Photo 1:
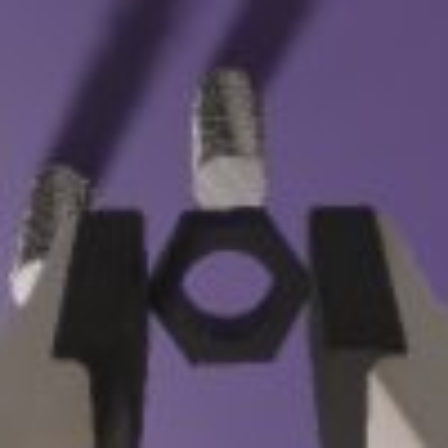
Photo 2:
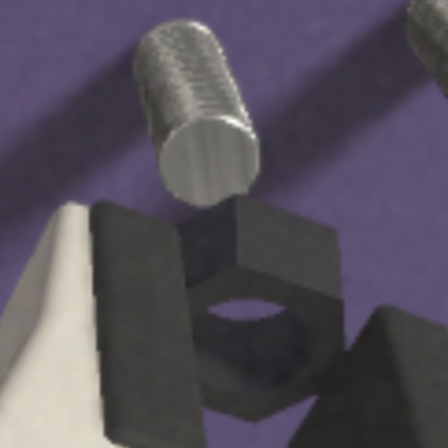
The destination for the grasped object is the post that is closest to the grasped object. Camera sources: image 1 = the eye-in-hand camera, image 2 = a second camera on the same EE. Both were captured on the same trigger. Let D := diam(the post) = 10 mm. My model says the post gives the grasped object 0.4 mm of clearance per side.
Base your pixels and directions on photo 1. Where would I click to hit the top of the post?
[229, 186]
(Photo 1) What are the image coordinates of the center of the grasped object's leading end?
[226, 272]
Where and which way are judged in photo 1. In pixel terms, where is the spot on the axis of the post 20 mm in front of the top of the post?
[231, 274]
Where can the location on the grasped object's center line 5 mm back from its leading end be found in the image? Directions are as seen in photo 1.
[227, 286]
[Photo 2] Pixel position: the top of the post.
[210, 162]
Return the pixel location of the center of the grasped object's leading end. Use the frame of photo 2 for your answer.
[245, 274]
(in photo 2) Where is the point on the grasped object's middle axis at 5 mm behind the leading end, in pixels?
[245, 316]
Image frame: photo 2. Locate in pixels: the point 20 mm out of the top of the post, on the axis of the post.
[241, 266]
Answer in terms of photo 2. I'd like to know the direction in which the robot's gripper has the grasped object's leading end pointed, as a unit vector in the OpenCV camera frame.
[0.08, -0.70, 0.71]
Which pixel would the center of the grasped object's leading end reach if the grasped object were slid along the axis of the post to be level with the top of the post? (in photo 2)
[213, 168]
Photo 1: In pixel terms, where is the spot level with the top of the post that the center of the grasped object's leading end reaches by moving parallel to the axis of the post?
[225, 183]
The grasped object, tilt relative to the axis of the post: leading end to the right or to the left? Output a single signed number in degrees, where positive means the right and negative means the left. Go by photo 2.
11.0
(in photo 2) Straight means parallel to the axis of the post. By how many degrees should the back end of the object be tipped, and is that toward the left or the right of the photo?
11.0°, toward the right.
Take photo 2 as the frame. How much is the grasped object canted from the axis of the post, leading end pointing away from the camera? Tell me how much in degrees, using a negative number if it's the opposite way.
-12.0
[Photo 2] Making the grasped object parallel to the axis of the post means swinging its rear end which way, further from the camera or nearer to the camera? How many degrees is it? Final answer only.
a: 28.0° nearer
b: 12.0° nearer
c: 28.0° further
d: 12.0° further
b
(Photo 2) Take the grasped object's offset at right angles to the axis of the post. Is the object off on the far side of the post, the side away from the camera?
Yes
